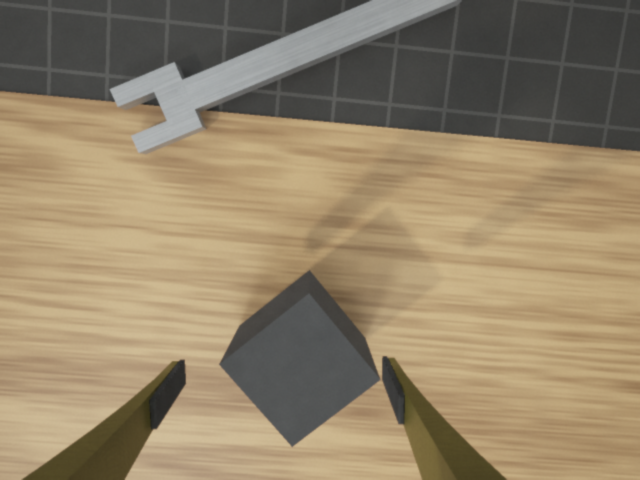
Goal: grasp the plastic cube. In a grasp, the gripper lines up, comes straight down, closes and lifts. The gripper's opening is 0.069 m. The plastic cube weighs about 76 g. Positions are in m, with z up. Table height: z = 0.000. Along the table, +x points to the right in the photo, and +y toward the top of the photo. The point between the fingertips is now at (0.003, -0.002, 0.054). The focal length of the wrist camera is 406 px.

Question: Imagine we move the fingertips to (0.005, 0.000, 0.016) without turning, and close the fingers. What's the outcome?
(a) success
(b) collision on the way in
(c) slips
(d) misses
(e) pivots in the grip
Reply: c
